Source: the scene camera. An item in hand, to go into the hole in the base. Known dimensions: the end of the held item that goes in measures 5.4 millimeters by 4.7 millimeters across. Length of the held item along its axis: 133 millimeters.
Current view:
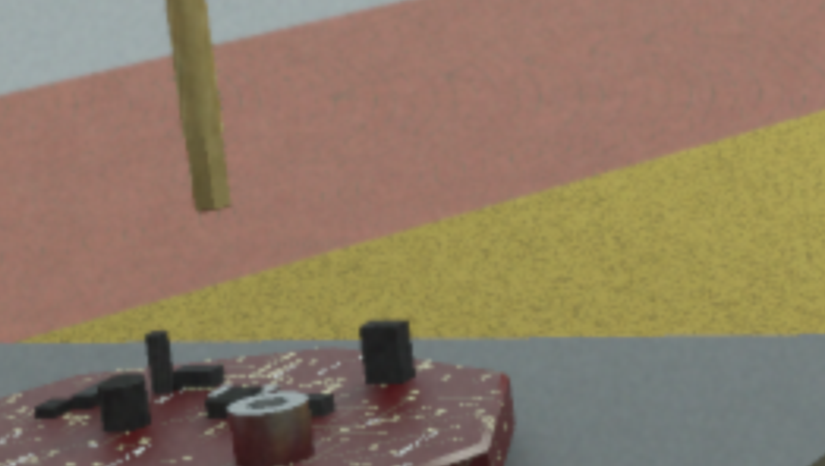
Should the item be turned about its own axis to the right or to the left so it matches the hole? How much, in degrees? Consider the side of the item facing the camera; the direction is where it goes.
Can't tell exactly from this view: probably between 1° right and 37° right. I'd look again from closer, or from another side.

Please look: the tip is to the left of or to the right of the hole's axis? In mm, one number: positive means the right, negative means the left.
-4

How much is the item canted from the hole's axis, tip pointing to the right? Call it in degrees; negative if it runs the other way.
0

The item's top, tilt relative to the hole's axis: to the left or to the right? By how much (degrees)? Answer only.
0°
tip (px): (213, 208)
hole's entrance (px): (267, 403)
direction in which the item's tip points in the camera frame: [0.12, 0.99, 0.10]
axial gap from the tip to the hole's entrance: 27 mm
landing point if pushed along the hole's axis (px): (239, 411)
